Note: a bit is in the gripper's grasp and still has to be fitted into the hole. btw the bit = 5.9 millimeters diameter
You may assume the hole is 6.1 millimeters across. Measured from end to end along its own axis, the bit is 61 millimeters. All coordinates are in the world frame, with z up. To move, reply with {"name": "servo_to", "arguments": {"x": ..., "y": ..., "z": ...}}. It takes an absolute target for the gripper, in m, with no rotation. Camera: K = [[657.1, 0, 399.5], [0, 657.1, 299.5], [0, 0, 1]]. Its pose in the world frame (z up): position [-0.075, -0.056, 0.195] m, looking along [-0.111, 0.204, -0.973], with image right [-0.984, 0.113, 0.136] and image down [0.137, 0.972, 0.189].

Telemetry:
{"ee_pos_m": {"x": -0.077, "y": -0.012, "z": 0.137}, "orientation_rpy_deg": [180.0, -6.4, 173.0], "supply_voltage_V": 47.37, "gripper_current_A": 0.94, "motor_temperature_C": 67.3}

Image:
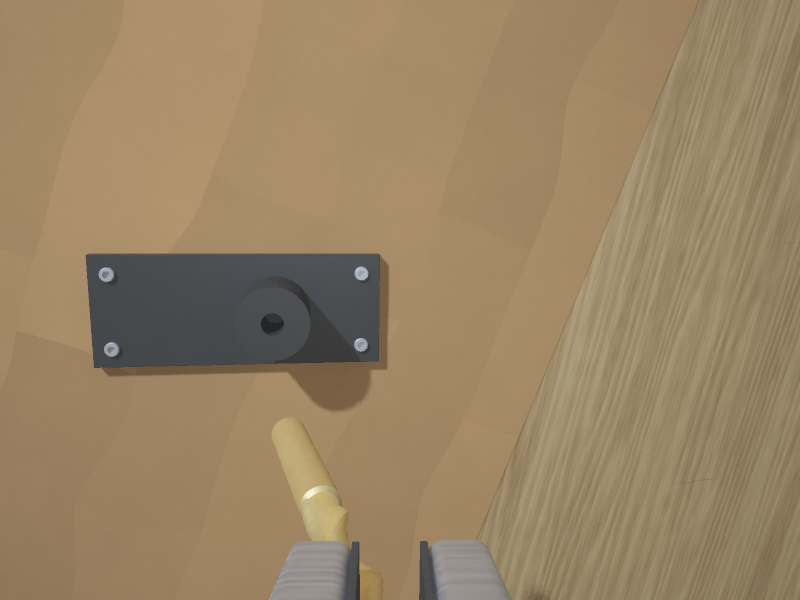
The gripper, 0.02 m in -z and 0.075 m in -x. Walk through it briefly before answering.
Now at {"x": -0.077, "y": -0.012, "z": 0.137}
Move by {"x": -0.075, "y": 0.000, "z": -0.020}
x: -0.077 - 0.075 = -0.152
y: -0.012 + 0.000 = -0.012
z: 0.137 - 0.020 = 0.117
=> {"name": "servo_to", "arguments": {"x": -0.152, "y": -0.012, "z": 0.117}}
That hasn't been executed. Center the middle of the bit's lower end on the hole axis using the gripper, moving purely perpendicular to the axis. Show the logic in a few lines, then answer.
Now at {"x": -0.077, "y": -0.012, "z": 0.137}
Move by {"x": 0.005, "y": -0.005, "z": 0.000}
x: -0.077 + 0.005 = -0.072
y: -0.012 - 0.005 = -0.017
z: 0.137 + 0.000 = 0.137
=> {"name": "servo_to", "arguments": {"x": -0.072, "y": -0.017, "z": 0.137}}
